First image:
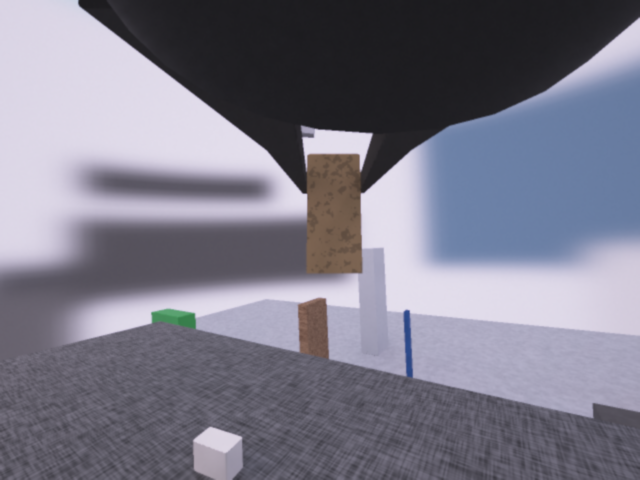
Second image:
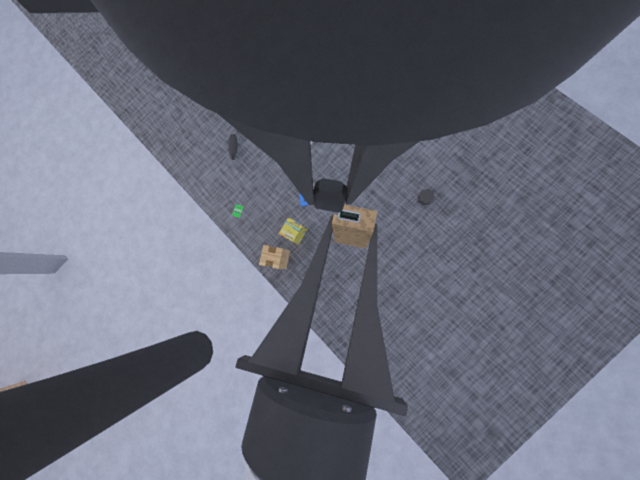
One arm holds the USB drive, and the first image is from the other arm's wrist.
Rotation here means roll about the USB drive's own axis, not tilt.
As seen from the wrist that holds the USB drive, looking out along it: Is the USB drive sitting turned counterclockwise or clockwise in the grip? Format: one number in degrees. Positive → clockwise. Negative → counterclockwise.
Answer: 12.2
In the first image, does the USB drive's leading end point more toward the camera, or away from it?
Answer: Toward
